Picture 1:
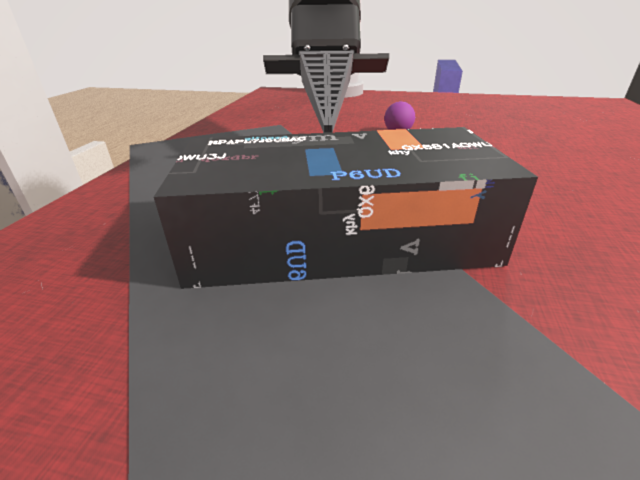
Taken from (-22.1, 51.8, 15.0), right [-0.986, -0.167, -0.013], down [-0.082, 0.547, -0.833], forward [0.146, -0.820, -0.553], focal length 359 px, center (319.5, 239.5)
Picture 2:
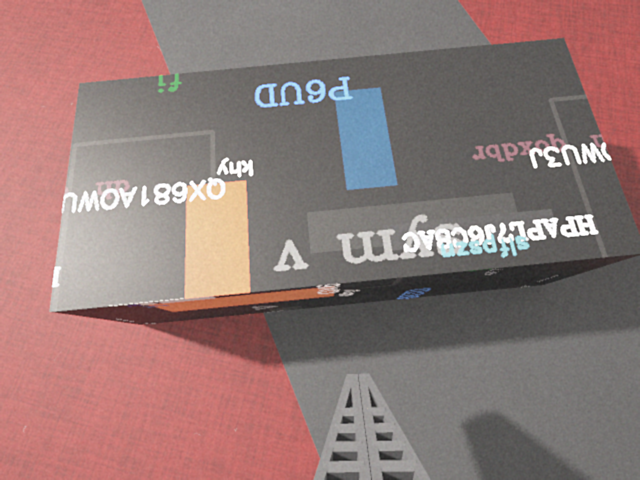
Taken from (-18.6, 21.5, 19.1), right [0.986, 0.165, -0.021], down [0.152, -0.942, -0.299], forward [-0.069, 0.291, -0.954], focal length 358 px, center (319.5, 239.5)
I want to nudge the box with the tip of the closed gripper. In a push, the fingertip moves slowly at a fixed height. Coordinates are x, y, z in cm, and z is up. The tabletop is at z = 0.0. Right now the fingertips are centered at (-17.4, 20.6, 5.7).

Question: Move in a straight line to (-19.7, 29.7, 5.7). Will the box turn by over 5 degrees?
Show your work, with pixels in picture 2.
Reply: The push goes from (357, 385) to (333, 148).
In picture 2, it goes mostly up.
The center of mass is at (333, 193). Projected to the push's height, it's at (334, 169).
The push's line passes through the center of mass.
Pushing up, through the center of mass, slides it with almost no turn.
Answer: No

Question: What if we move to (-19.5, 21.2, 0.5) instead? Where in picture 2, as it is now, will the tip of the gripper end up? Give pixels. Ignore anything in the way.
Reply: (310, 355)

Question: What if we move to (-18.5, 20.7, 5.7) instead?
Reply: (328, 377)
